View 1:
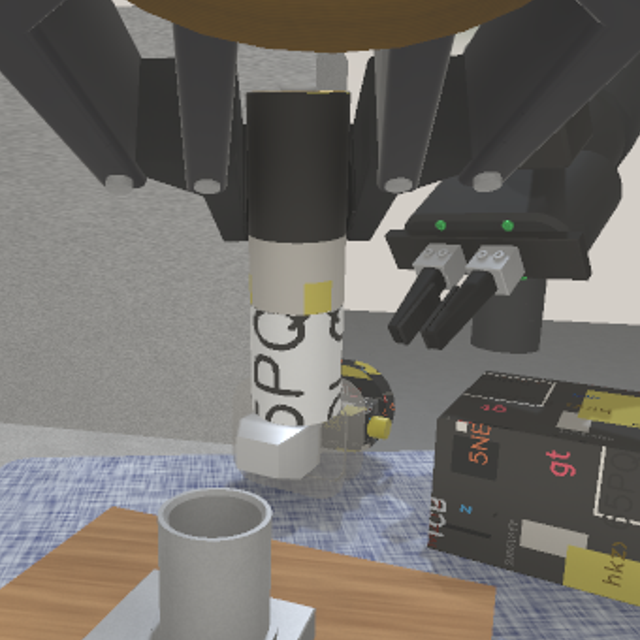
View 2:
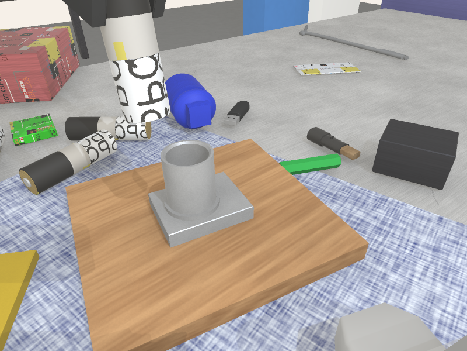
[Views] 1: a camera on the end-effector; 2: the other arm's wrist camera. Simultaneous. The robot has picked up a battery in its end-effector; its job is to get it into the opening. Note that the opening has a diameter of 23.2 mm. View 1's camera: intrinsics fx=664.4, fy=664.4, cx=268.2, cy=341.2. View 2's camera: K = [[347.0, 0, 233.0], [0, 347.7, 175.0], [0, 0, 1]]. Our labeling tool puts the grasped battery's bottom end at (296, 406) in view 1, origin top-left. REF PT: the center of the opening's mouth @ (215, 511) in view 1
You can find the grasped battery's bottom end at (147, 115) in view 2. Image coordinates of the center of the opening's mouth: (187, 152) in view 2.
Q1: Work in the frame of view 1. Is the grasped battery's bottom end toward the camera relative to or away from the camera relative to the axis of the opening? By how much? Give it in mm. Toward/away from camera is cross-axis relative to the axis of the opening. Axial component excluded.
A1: Toward, 1 mm
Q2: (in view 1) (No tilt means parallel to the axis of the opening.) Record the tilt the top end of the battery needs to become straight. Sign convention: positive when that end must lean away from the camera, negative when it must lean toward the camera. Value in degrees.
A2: 8°
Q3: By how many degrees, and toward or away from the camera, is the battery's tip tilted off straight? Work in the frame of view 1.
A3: 8 degrees, away from the camera.
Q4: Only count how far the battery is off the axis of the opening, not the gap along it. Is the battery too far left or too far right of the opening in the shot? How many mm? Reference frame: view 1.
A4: Right, 19 mm
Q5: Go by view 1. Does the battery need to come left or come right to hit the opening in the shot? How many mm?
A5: Left, 19 mm
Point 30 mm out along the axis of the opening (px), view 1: (214, 396)
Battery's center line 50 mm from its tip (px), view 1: (297, 192)
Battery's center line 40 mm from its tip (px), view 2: (125, 19)
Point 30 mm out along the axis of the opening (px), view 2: (181, 99)
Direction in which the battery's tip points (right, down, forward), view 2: [0.10, 0.88, 0.47]
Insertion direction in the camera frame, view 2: [0.01, 0.82, 0.57]
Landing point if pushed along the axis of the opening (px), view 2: (156, 167)
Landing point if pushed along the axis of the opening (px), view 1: (293, 515)
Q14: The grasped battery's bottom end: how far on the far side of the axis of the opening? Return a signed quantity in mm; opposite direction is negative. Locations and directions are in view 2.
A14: -10
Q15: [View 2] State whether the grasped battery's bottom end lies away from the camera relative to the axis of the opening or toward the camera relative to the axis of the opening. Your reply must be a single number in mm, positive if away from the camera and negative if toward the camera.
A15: -10
